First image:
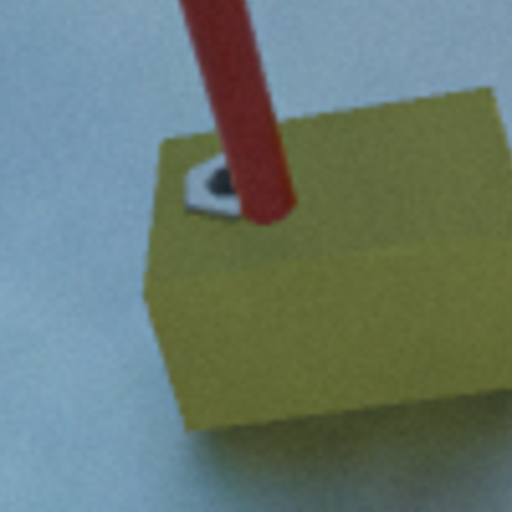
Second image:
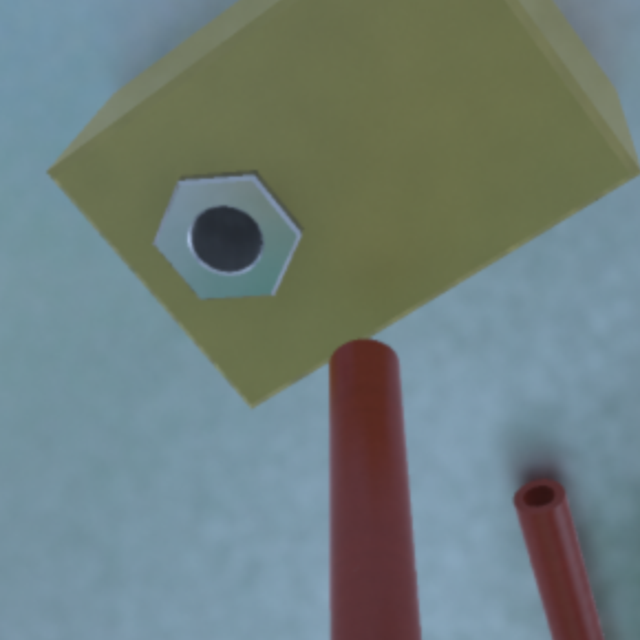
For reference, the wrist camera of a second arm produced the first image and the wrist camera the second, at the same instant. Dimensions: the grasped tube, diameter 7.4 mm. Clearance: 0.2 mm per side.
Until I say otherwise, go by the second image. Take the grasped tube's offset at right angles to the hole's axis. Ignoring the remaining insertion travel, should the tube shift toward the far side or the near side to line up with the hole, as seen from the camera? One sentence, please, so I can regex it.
It should shift toward the near side.
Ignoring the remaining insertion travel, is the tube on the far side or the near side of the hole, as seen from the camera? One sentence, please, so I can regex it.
It is on the far side.
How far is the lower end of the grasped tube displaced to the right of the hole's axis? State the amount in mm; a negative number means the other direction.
+17.8
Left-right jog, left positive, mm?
17.8 mm
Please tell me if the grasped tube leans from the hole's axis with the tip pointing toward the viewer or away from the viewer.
toward
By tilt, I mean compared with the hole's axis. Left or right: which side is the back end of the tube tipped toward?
Right
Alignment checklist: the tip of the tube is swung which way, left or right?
left
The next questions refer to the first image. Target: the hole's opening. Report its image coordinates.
x=232, y=179
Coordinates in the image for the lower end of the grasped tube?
x=268, y=202
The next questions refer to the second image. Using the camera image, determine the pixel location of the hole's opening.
x=225, y=240
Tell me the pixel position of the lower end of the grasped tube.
x=364, y=366
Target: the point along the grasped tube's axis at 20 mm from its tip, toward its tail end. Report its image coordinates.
x=370, y=514
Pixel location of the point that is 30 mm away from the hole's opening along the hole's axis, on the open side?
x=157, y=395
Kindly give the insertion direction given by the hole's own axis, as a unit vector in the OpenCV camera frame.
[0.12, -0.37, 0.92]
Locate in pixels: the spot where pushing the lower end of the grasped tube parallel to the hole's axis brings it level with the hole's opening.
x=370, y=329
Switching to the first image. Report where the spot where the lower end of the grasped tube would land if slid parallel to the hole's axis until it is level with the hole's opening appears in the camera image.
x=278, y=248
